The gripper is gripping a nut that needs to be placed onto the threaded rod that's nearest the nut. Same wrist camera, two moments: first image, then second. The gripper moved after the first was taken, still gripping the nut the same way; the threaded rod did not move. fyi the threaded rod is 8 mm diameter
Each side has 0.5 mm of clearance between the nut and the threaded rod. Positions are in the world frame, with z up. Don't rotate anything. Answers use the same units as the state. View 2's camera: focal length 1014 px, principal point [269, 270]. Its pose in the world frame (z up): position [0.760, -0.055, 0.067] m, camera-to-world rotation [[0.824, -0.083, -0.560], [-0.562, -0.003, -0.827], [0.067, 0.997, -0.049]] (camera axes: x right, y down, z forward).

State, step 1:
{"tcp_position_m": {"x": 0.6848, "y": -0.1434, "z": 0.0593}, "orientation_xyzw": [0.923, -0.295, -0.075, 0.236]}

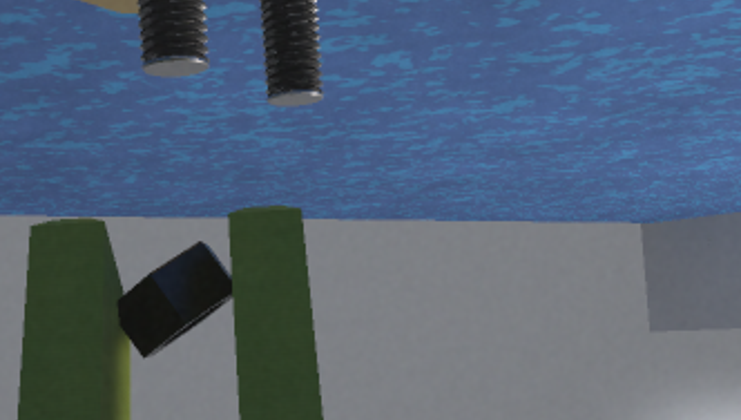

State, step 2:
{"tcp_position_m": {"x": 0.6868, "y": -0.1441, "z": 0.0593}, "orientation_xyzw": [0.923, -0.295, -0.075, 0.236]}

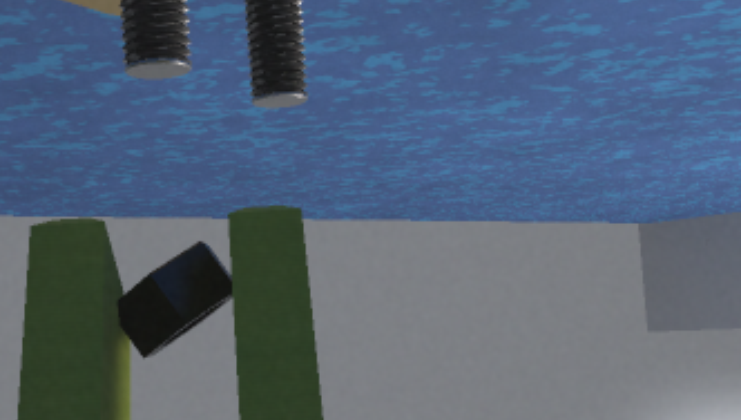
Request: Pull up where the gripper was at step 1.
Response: {"x": 0.6848, "y": -0.1434, "z": 0.0593}
